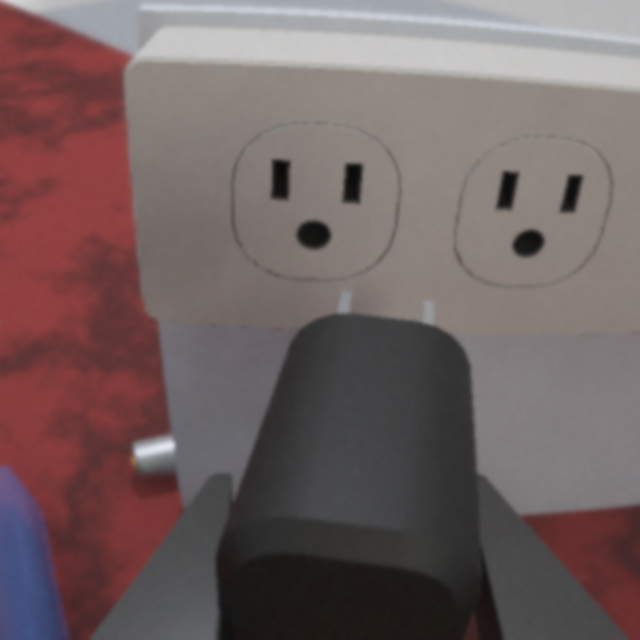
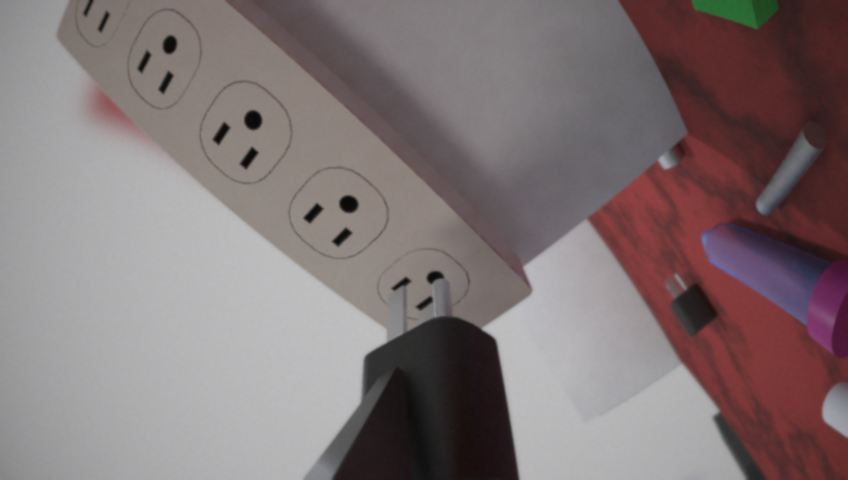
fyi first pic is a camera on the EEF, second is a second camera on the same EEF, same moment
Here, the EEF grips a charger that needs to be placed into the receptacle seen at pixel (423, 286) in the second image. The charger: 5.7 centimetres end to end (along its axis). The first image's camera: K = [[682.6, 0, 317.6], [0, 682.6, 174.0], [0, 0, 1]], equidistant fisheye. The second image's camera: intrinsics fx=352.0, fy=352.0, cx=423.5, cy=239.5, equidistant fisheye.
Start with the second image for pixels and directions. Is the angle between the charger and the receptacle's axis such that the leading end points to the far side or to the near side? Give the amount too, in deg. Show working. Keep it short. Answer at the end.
If it were straight, the charger would be seen about 40° from end-on
It's seen about 51° from end-on
Its back end leans 51 - 40 = 11° to the far side, so its leading end points to the near side
Answer: near side, 11 deg
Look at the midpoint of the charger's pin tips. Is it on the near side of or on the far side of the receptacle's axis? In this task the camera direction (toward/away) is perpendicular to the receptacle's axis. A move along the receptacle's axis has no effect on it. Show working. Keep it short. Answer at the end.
The second image: leading end at (425, 292), receptacle at (423, 286)
The first image: leading end at (382, 339), receptacle at (315, 207)
Let g be the gap along the axis, d the offset away from the second image's camera, and s the offset to the right in the second image
s ≈ 0.6 mm
In the second image it looks 1.7 mm out along the axis: 0.62 g + 0.78 d = 1.7
In the first image it looks 21.0 mm out along the axis: 0.49 g - 0.59 d + 0.64 s = 21.0
Solving: g = 22.8 mm, d = -16.0 mm
Answer: near side
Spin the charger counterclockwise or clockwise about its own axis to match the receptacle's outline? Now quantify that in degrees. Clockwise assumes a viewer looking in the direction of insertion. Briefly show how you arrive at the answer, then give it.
Across its leading end, its midline runs from (405, 304) to (447, 279)
Matched to the receptacle, that would run from (405, 304) to (447, 279)
So it's rolled about 0°
Answer: 0 deg
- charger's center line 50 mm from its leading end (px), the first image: (345, 593)
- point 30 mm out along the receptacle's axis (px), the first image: (312, 310)
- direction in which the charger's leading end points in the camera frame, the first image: [0.15, -0.32, 0.94]
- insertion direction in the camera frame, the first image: [0.01, -0.45, 0.90]
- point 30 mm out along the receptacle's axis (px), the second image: (426, 348)
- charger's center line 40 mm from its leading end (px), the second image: (432, 428)
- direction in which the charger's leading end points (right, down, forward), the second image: [-0.04, -0.67, 0.74]
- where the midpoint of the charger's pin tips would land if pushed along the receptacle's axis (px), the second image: (423, 250)
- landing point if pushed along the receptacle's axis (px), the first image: (374, 261)
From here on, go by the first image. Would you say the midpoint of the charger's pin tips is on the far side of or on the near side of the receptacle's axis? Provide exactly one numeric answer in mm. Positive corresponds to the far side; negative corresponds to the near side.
12.3
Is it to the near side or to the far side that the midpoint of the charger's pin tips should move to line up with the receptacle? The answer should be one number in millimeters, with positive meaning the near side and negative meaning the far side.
12.3
